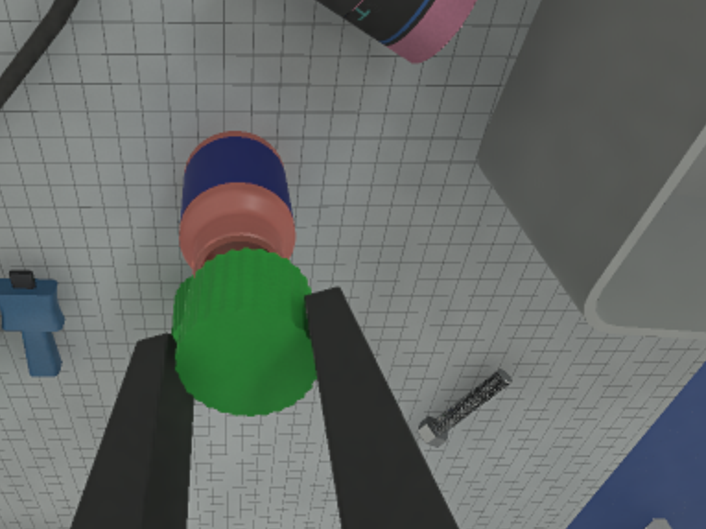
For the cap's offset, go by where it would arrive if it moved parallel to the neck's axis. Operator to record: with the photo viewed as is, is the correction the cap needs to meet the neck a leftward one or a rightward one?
Leftward
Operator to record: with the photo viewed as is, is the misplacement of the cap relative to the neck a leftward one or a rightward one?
Rightward
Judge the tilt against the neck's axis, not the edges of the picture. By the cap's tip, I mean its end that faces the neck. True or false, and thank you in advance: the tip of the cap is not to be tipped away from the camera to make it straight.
True
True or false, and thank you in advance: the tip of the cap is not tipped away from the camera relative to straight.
False
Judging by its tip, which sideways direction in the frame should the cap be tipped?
Left
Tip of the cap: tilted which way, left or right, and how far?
4° to the right
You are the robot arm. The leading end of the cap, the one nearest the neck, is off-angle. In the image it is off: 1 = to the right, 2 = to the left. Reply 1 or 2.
1
